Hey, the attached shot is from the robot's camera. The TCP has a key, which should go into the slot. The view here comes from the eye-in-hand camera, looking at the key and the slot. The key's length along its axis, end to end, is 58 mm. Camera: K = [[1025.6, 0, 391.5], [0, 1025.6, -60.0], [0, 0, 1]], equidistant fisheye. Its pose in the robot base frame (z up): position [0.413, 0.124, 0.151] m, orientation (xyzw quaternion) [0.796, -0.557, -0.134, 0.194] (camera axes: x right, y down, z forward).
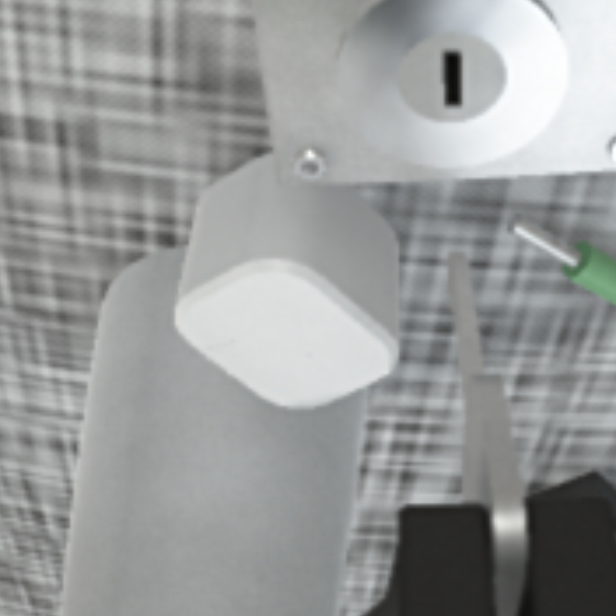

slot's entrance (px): (452, 79)
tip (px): (455, 260)
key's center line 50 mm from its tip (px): (496, 551)
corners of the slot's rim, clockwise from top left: (442, 51), (461, 50), (461, 106), (444, 106)
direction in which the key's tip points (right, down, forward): [-0.05, -0.43, 0.90]
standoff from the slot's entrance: 4.9 mm
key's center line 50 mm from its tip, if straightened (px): (475, 559)
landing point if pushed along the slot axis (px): (453, 237)
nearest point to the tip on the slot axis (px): (454, 100)
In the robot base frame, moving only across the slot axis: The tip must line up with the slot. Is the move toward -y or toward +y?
+y
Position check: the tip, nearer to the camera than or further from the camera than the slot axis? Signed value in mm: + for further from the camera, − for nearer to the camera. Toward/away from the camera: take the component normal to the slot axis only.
29.4
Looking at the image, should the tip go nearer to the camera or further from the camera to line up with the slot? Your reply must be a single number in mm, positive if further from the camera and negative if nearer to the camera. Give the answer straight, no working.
-29.4
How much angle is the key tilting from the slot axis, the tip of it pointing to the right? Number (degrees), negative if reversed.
-2.7
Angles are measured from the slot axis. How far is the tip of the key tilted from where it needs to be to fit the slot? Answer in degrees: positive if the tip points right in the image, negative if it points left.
-2.7°
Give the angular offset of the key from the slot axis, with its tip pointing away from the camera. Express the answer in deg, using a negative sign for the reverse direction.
1.7
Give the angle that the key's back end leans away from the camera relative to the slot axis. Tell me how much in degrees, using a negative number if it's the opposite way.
-1.7
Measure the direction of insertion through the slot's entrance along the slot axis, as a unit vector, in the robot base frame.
[0.00, 0.00, -1.00]
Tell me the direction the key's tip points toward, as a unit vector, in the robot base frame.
[-0.05, 0.03, -1.00]
